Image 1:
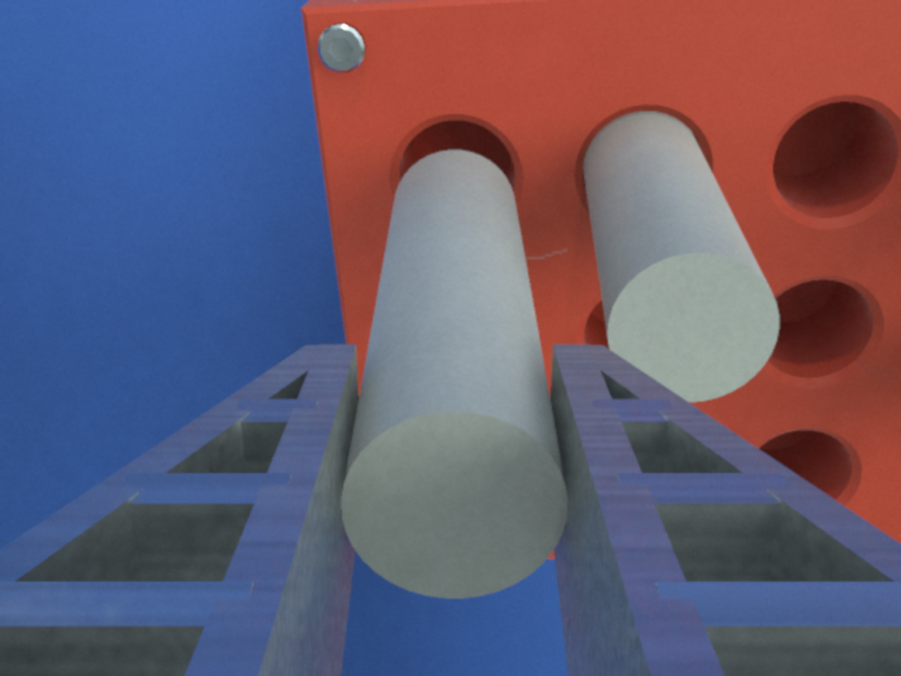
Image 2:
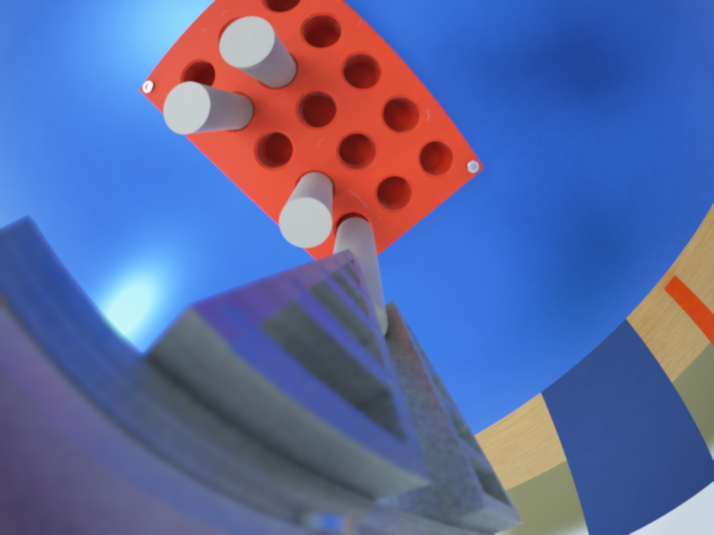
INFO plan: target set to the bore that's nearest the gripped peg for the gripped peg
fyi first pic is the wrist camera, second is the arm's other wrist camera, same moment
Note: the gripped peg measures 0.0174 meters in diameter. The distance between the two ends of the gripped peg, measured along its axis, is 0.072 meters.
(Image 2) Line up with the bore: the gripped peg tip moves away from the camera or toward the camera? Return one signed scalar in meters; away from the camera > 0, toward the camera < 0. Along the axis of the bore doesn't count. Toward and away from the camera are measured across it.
0.0008
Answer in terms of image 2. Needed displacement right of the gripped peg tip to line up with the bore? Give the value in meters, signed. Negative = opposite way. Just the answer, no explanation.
-0.0006
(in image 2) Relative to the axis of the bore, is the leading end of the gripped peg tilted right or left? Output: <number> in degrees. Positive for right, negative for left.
4
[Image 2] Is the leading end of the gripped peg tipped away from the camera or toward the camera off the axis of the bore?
Away
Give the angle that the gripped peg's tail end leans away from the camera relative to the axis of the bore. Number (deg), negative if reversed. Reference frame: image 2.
-2
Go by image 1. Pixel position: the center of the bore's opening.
(456, 180)
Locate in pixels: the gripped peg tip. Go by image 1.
(454, 209)
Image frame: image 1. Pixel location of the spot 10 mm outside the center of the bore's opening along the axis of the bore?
(451, 203)
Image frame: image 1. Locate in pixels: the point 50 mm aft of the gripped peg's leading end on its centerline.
(454, 375)
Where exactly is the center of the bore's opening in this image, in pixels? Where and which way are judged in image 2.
(353, 229)
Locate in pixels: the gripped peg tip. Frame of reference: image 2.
(355, 234)
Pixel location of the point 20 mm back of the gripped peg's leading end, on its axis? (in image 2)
(355, 250)
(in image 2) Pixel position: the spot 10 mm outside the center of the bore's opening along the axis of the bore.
(354, 236)
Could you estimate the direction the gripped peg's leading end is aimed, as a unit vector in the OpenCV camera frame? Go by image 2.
[0.00, -0.44, 0.90]
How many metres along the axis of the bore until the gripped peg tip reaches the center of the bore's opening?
0.0102 m
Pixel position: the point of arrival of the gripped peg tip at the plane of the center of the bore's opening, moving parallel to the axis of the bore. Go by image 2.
(353, 227)
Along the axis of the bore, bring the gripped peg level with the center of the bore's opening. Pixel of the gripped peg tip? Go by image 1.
(459, 186)
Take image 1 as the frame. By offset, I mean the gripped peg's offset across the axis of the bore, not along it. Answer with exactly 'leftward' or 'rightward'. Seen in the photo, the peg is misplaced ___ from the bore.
rightward
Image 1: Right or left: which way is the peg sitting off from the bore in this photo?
right
